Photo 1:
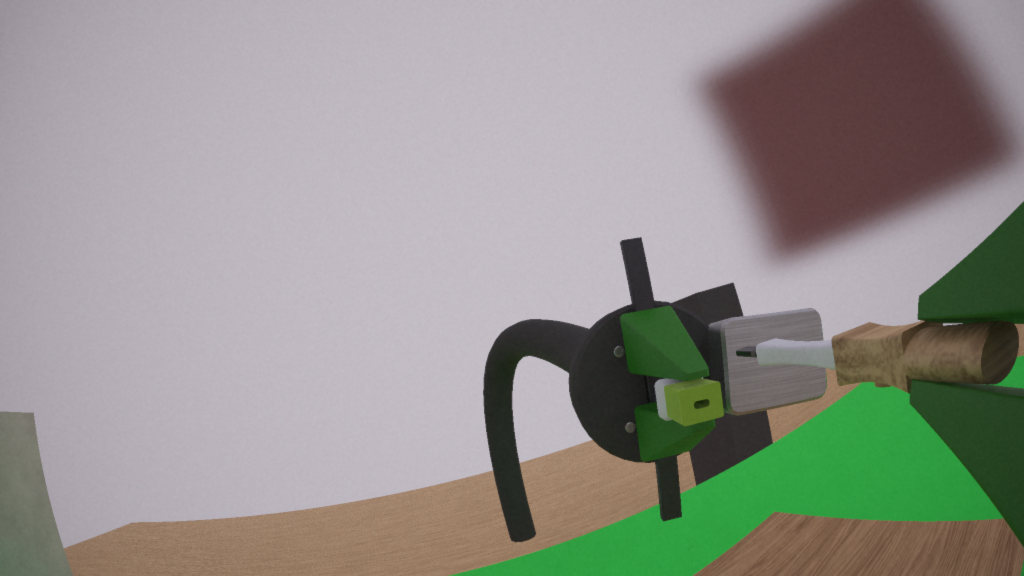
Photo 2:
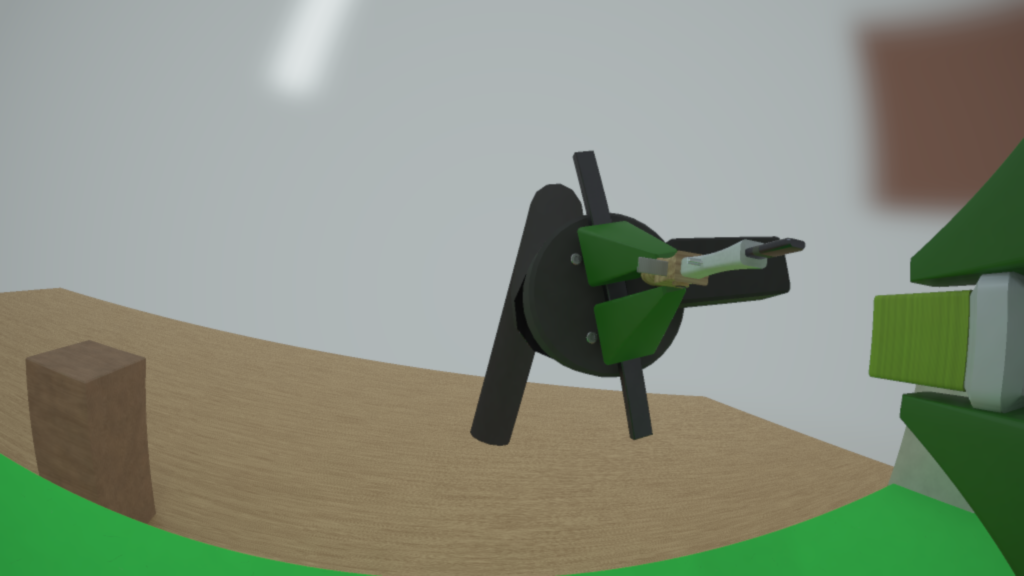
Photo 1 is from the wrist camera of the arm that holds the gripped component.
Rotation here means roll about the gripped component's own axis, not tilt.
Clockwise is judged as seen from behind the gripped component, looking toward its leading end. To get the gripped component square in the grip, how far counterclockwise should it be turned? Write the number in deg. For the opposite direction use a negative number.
-18

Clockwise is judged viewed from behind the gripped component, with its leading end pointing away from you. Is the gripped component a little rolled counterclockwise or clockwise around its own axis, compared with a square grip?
counterclockwise

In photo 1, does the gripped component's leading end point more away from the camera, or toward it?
away

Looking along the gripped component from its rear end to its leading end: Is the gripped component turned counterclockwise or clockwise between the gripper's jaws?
counterclockwise
